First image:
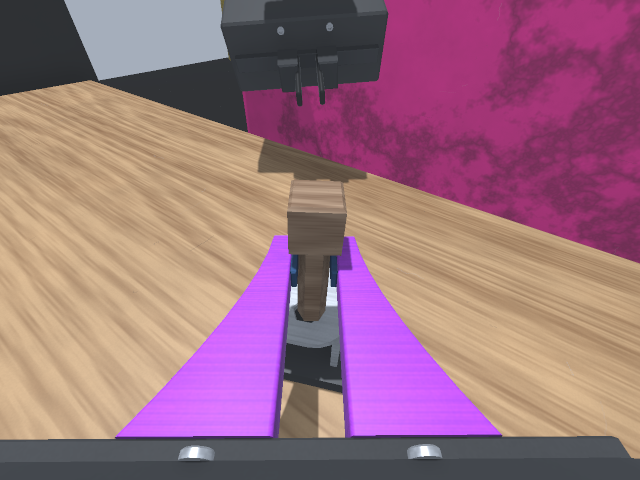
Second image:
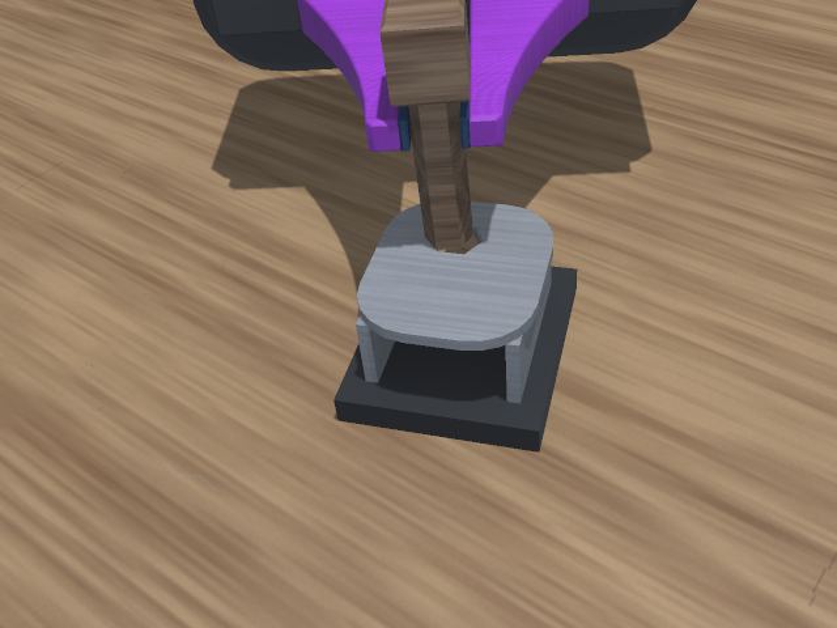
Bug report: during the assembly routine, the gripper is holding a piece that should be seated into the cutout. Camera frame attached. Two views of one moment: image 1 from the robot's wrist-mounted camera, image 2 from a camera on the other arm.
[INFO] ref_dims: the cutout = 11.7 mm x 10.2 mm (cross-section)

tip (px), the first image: (311, 310)
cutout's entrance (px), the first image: (307, 310)
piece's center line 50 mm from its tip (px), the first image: (316, 212)
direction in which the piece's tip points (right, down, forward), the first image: [-0.05, 0.75, 0.66]
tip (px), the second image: (449, 235)
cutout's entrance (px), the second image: (456, 237)
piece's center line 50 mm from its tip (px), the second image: (426, 37)
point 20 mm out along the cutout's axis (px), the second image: (451, 166)
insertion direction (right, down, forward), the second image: [0.08, 0.73, 0.68]
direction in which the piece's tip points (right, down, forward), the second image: [0.11, 0.73, 0.67]
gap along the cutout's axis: 0.3 mm
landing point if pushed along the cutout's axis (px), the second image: (449, 236)
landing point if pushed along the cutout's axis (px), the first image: (311, 311)
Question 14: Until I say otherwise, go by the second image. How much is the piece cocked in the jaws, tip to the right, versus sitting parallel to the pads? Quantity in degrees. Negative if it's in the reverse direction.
2
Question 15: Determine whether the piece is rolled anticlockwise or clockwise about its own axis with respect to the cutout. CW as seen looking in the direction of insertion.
anticlockwise
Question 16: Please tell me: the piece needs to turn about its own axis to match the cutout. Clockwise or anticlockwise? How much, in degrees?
clockwise, 13 degrees
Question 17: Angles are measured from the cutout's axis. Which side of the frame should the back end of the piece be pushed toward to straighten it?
Right
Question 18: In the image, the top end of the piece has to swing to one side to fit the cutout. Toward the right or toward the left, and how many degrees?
Toward the right, 2°
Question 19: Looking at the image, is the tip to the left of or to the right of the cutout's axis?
left
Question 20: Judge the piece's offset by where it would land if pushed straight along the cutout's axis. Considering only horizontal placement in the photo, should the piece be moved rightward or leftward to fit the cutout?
It should be moved rightward.
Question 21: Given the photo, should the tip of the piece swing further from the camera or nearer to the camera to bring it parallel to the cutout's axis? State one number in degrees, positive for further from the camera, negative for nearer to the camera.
0
